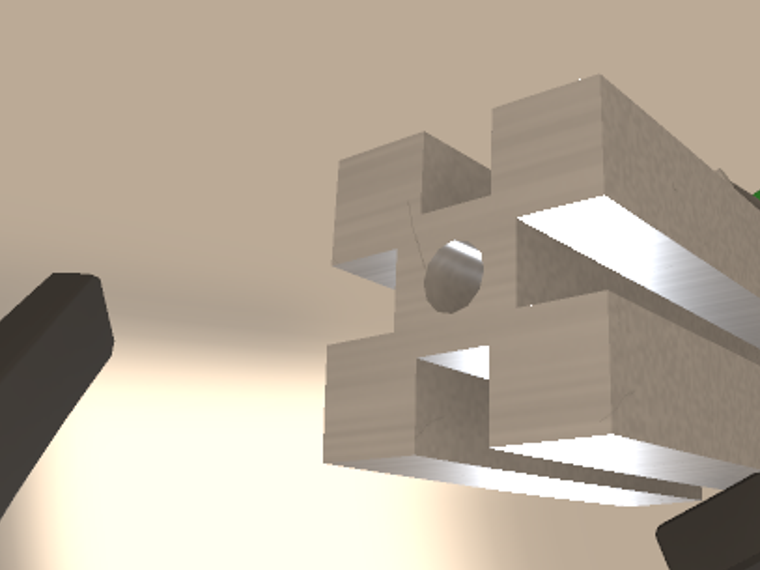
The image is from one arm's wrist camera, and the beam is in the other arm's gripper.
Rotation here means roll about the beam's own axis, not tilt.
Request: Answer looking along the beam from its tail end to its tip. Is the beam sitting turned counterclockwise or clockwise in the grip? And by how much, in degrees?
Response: Counterclockwise, 23°
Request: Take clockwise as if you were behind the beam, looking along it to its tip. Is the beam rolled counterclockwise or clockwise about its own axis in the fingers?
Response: Counterclockwise
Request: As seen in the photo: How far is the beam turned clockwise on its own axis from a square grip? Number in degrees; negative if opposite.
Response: +23
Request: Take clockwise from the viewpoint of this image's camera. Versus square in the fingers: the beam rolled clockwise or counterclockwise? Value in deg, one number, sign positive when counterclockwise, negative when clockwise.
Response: -23
